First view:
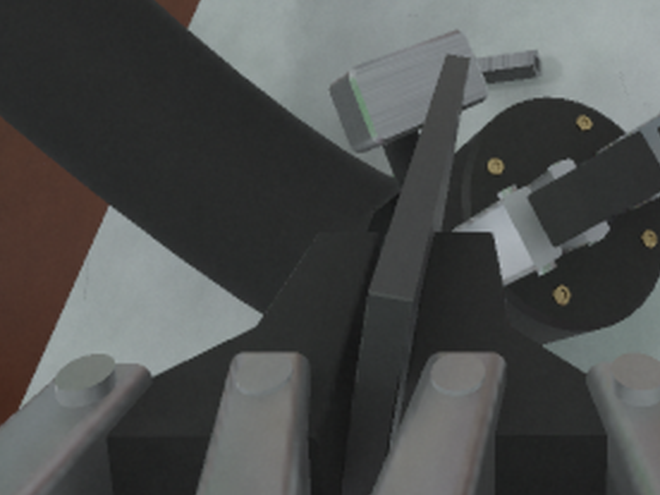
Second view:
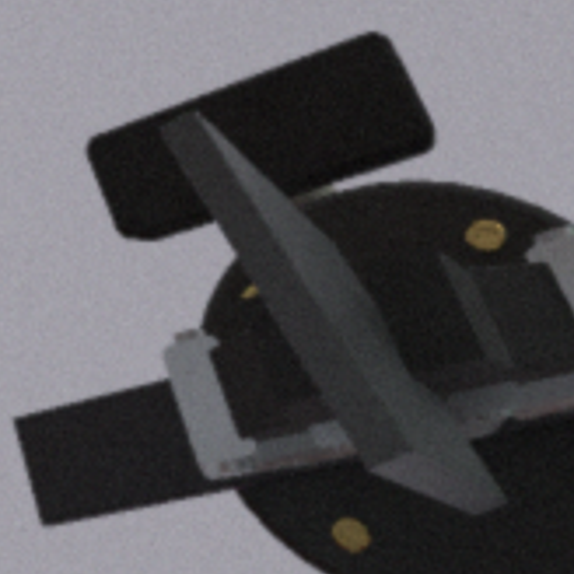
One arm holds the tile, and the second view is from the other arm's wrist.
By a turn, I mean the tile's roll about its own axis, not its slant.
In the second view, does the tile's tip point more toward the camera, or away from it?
toward

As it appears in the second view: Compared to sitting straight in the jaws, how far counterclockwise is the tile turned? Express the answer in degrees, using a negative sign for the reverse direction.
+10.2

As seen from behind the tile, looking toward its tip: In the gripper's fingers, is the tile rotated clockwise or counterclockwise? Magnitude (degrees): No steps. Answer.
clockwise, 10.2°

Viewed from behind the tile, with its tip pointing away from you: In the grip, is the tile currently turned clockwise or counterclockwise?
clockwise

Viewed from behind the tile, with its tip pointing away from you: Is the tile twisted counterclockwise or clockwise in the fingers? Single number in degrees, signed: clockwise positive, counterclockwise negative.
+10.2
